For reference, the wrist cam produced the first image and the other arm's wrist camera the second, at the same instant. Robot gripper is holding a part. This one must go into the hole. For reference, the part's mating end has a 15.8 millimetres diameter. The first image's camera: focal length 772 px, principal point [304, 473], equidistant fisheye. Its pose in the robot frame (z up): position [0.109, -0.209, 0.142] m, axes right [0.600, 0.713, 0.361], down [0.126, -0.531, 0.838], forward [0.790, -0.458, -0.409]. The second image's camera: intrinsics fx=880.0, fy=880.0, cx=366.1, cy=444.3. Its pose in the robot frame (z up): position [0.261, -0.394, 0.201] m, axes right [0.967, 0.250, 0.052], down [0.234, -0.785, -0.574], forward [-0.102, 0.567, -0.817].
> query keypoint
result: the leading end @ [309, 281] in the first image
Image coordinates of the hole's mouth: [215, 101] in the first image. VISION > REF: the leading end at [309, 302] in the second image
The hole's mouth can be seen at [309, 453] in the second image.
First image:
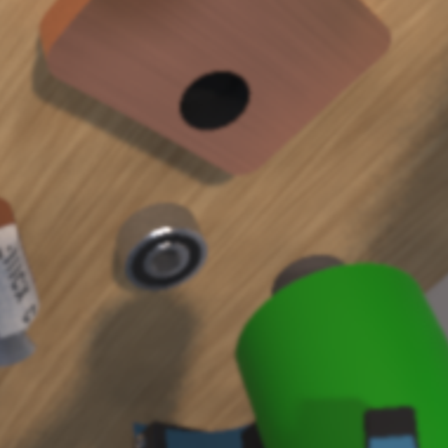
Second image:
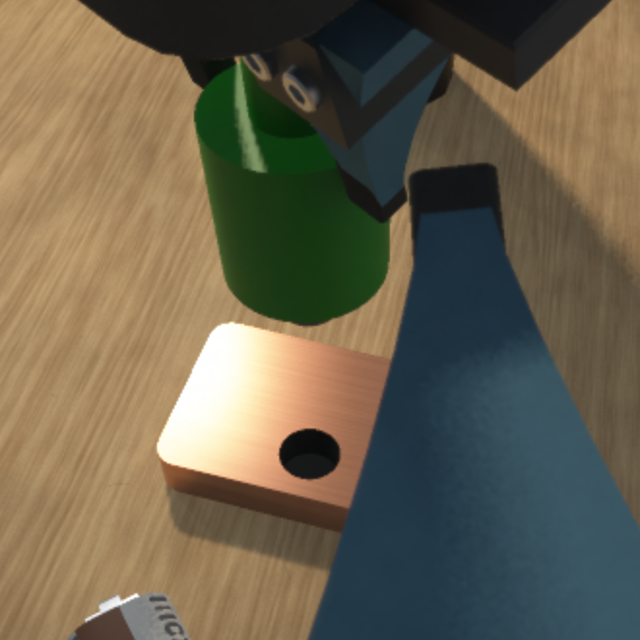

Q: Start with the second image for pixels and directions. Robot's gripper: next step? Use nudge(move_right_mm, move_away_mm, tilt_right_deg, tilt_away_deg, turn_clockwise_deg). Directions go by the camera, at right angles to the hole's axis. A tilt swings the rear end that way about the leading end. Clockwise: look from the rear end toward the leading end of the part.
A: nudge(0.0, 0.4, 3, 1, 0)
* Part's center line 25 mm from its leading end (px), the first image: [353, 384]
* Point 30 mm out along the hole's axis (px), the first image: [255, 175]
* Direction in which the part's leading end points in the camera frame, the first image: [-0.31, -0.85, 0.43]
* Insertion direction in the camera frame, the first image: [-0.36, -0.84, 0.41]
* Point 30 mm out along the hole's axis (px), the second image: [309, 389]
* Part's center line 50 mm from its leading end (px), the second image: [294, 115]
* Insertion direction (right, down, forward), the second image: [-0.05, 0.57, 0.82]
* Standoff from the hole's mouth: 62.8 mm
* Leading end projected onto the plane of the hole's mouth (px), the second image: [309, 454]
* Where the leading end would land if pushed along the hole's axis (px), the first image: [214, 102]

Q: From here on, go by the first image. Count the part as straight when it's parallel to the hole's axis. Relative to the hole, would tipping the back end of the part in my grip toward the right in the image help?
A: Yes
